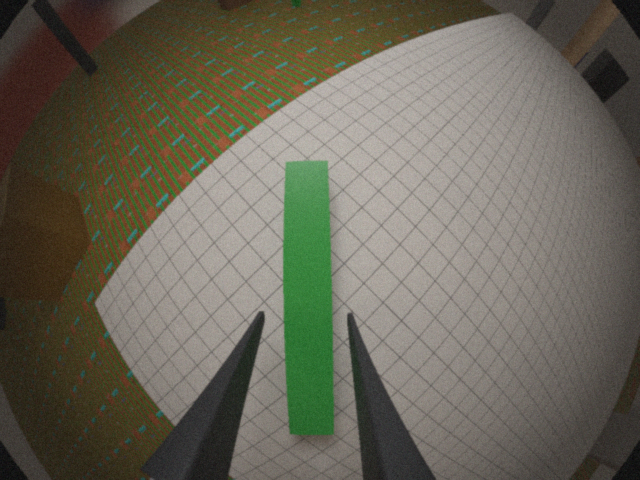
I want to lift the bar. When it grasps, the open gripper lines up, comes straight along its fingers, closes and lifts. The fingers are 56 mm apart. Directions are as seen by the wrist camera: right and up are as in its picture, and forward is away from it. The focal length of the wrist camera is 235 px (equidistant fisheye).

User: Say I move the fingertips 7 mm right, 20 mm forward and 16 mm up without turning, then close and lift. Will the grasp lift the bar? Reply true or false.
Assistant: true
